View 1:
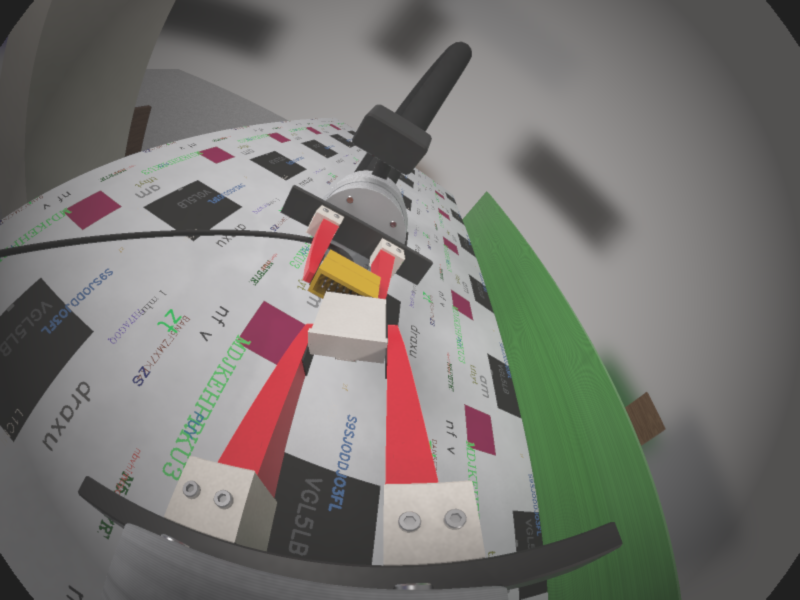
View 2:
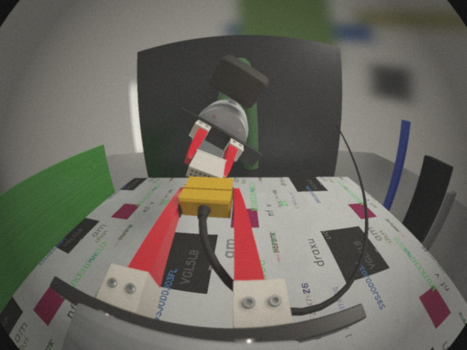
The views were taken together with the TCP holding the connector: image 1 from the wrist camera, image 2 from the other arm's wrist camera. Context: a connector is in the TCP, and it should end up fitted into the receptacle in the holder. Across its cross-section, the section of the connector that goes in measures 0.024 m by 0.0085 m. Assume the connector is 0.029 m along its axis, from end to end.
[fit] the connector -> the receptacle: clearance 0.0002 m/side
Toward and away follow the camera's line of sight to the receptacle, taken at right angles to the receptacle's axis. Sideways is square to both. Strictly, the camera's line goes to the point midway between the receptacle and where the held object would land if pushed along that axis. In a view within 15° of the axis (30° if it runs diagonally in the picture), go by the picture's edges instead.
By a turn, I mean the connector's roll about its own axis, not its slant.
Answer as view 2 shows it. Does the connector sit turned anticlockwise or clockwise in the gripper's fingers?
anticlockwise
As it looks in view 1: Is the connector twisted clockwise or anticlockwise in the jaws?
clockwise
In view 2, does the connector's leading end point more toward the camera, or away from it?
toward
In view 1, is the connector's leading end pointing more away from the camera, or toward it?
away
